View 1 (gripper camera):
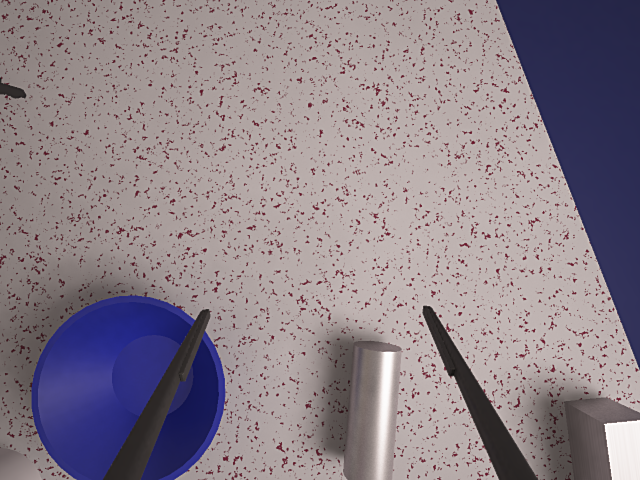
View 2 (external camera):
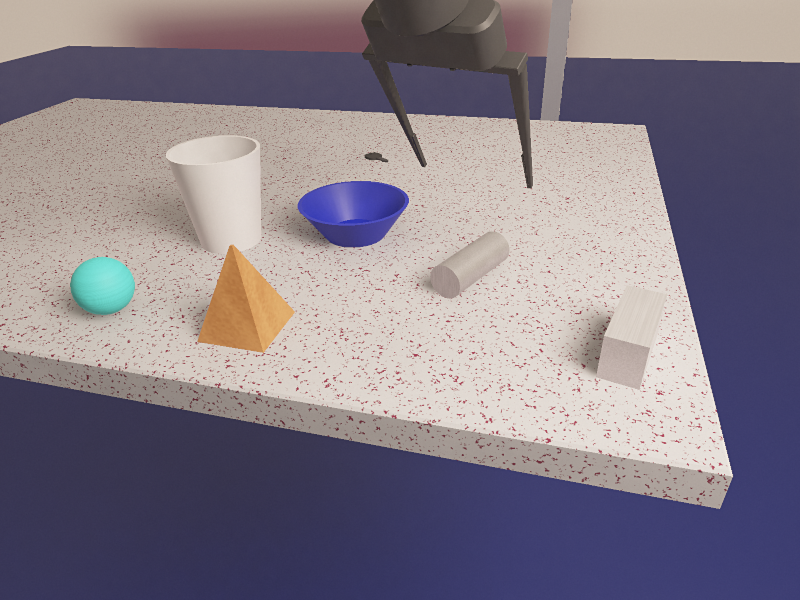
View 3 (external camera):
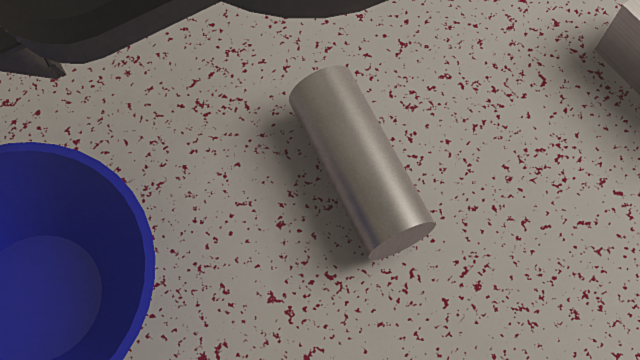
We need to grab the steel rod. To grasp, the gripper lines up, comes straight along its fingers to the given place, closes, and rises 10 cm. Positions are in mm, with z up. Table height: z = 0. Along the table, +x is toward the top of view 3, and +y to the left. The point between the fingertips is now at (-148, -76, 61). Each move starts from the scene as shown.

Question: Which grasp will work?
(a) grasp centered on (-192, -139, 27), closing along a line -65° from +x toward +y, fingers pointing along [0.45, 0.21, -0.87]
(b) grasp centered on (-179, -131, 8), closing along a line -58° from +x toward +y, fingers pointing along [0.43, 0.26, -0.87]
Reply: (b)

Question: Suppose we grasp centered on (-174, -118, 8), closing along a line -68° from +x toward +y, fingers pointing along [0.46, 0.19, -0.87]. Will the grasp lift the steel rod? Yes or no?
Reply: Yes

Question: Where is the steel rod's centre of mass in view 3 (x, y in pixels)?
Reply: (359, 161)

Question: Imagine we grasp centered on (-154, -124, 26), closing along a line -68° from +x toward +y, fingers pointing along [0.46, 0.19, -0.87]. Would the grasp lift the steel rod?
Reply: No

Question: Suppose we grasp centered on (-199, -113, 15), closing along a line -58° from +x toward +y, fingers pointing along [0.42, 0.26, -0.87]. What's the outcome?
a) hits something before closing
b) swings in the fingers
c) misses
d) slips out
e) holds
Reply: e

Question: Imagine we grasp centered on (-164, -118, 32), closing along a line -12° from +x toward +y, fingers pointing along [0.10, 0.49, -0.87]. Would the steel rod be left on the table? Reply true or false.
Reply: true
